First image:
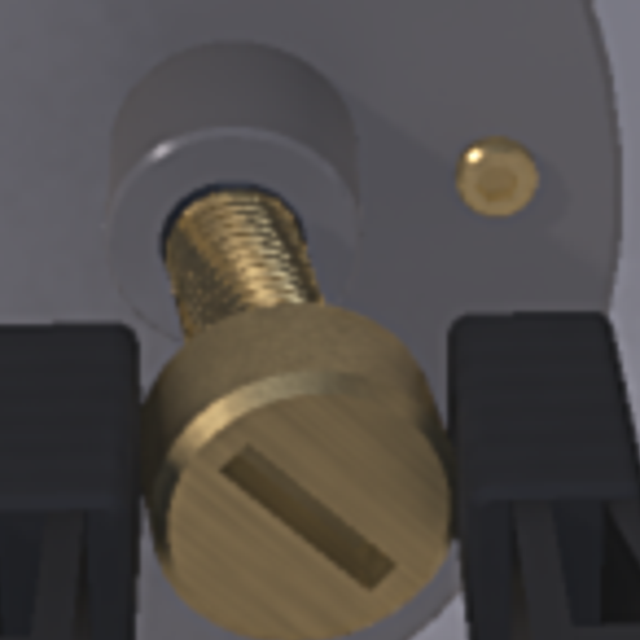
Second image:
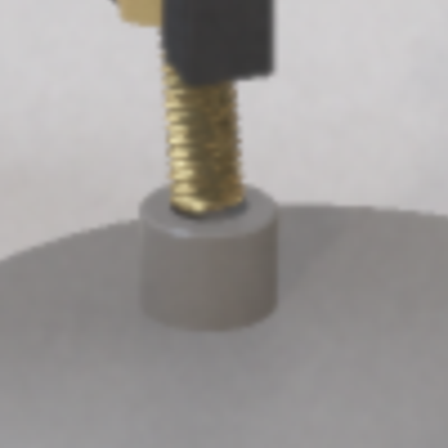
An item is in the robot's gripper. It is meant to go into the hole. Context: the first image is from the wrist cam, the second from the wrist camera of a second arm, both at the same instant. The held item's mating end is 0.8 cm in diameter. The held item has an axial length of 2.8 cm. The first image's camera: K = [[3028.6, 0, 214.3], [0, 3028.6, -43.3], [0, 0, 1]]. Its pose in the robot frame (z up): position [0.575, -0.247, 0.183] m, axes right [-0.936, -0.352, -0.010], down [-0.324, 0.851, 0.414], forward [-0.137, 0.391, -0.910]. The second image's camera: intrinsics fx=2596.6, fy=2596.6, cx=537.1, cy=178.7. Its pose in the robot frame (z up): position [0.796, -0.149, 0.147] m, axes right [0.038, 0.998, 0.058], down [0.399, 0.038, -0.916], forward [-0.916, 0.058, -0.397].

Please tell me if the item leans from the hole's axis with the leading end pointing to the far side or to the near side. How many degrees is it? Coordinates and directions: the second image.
7° to the near side
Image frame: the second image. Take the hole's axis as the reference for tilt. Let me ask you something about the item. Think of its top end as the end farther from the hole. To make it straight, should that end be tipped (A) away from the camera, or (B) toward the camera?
B
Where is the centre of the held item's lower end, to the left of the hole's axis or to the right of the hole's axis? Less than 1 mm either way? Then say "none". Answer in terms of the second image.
none
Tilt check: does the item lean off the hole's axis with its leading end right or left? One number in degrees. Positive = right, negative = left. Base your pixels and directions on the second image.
+5
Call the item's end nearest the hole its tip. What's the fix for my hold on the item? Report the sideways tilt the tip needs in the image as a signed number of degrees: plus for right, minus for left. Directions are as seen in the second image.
-5°
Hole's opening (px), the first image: (233, 245)
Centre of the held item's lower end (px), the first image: (233, 249)
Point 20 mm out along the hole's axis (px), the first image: (231, 443)
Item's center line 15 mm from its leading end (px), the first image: (271, 382)
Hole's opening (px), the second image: (209, 205)
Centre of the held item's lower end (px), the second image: (208, 199)
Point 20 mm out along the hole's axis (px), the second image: (210, 26)
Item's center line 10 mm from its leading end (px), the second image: (201, 108)
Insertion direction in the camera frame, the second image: [-0.06, 0.92, 0.40]
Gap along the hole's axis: 0.7 mm
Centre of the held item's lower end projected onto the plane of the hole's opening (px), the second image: (208, 205)
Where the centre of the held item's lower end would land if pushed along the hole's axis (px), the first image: (233, 243)
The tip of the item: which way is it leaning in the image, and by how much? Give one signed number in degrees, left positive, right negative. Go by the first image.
8°
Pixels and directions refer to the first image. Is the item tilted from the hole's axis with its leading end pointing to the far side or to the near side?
Far side
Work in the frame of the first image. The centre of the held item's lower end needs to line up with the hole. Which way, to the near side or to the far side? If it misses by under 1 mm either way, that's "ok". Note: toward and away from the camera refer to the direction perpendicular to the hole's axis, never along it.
ok
